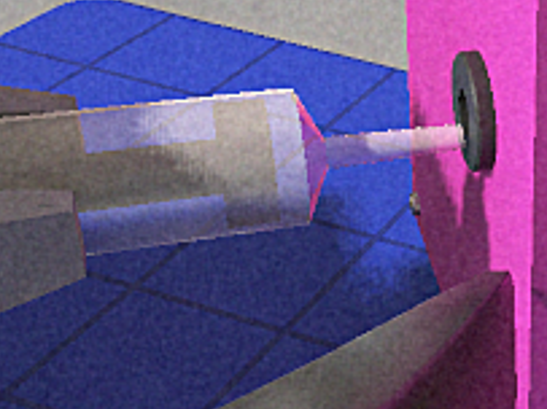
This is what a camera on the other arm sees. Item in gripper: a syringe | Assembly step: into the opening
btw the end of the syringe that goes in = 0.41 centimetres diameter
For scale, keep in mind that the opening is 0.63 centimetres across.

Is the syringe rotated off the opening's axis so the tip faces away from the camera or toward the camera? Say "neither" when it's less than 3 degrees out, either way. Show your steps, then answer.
If it were straight, the syringe would be seen about 80° from end-on
It's seen about 80° from end-on
Its rear end leans 80 - 80 = 0°
Final answer: neither
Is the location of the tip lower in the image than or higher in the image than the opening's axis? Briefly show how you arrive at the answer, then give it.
Tip at (461, 136), opening at (463, 112)
Gap along the axis ≈ 0.8 mm
Pushed straight in, it lands at (467, 135)
Its miss has a component of 23.8 px down in the image
Scale that way ≈ 7.52 px/mm
Offset = 23.8 / 7.52 = 3.2 mm
Final answer: Lower
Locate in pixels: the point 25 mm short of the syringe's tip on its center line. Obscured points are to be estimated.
(261, 161)
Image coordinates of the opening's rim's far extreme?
(459, 113)
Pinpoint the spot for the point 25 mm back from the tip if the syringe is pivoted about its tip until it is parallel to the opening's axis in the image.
(261, 161)
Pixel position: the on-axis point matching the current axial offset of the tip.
(458, 113)
